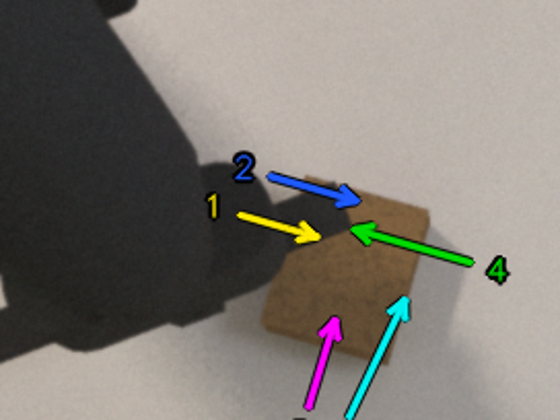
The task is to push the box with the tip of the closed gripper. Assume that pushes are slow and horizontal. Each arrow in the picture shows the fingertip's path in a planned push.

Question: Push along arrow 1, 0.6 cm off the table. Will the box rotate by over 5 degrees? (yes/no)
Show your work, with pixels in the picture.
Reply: The push goes from [240, 215] to [316, 236].
In the picture, it goes mostly right.
The center of mass is at [346, 271]. Projected to the push's height, it's at [348, 275].
The push's line passes above the center of mass.
Pushing right, above the center of mass, turns it clockwise.
Answer: yes
